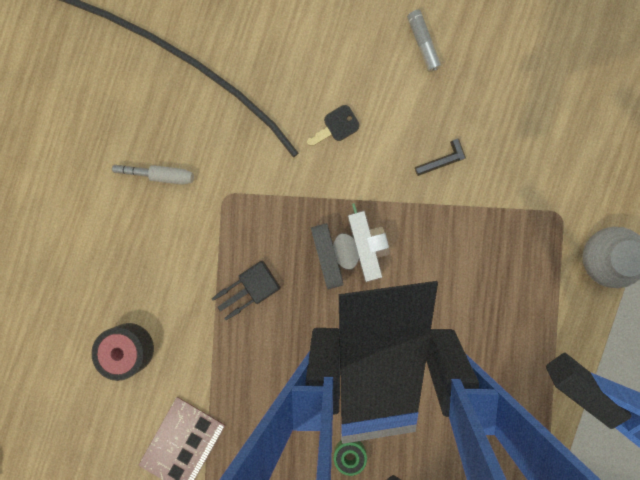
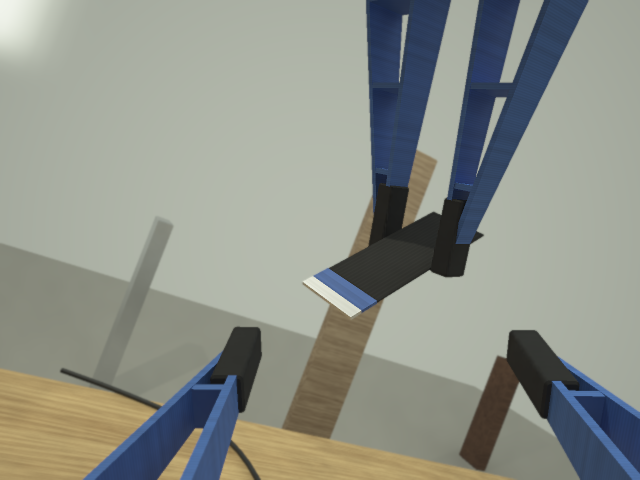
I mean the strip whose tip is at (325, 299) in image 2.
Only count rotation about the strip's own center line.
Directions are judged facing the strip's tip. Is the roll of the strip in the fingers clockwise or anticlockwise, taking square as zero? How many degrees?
clockwise, 11°

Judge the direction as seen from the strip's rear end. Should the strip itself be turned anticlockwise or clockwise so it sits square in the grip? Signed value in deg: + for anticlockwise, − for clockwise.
-11

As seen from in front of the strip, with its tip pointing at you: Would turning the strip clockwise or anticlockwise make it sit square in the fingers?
anticlockwise

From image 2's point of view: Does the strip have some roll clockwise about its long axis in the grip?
yes
